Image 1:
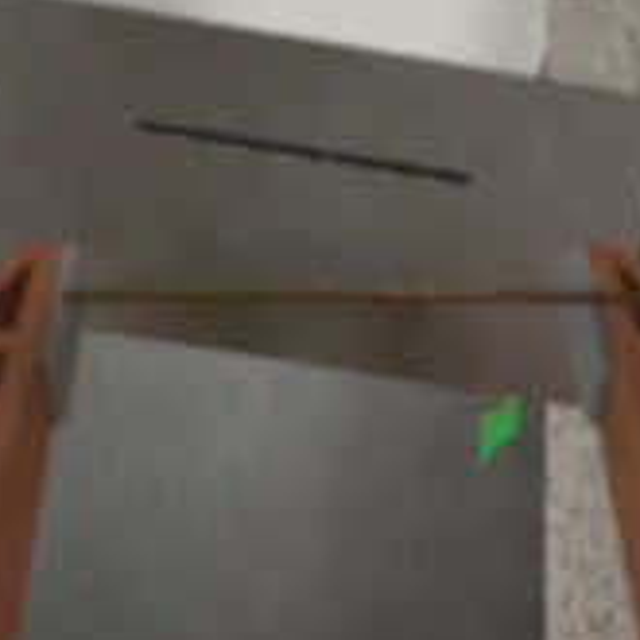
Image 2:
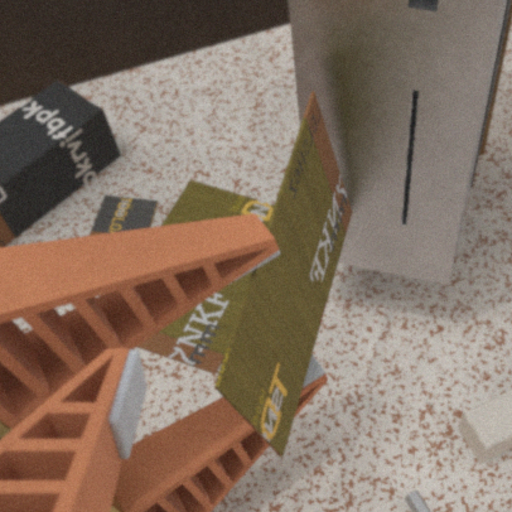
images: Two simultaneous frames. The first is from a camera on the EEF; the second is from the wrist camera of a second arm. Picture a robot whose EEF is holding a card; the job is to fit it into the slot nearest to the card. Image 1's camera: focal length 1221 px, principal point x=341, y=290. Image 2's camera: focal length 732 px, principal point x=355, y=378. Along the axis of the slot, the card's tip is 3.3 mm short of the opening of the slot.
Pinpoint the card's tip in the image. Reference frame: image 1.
x=277, y=288
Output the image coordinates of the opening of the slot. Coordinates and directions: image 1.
x=305, y=152
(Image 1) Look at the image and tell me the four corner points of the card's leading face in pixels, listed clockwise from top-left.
x=110, y=284, x=437, y=286, x=437, y=292, x=110, y=290
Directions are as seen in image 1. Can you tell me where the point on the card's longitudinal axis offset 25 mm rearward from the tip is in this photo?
x=296, y=290
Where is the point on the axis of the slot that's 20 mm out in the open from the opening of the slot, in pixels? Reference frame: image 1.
x=307, y=135
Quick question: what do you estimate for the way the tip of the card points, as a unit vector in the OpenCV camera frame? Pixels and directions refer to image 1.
[-0.15, -0.01, 0.99]
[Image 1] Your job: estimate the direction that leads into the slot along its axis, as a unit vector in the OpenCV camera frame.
[-0.04, 0.01, 1.00]
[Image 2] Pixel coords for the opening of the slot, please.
x=409, y=165
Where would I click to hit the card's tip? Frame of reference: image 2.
x=334, y=158
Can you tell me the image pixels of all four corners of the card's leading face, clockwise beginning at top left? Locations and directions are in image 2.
x=313, y=94, x=316, y=95, x=351, y=209, x=349, y=209
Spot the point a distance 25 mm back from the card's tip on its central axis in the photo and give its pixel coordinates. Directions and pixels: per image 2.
x=313, y=228
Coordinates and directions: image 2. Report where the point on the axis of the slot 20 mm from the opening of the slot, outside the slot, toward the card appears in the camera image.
x=394, y=216
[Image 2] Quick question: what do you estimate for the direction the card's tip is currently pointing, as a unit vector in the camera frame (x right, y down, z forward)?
[0.24, -0.91, 0.34]
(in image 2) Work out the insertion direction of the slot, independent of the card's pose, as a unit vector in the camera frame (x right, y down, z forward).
[0.24, -0.86, 0.45]
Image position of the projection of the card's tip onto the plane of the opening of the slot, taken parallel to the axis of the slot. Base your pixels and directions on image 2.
x=337, y=150
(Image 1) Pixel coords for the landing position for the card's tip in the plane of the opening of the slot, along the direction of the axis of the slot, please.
x=277, y=288
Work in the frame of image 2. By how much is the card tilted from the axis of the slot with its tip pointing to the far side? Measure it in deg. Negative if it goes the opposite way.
-7
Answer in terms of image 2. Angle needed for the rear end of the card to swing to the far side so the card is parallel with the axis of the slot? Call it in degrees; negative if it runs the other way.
-7
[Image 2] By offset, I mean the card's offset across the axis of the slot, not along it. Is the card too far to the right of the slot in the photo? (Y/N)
N
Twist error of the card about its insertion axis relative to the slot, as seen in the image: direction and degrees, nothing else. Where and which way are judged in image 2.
counterclockwise 9°
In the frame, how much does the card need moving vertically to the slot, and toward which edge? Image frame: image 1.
21.6 mm, toward the top edge
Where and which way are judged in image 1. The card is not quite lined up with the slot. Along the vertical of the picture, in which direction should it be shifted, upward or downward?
Upward
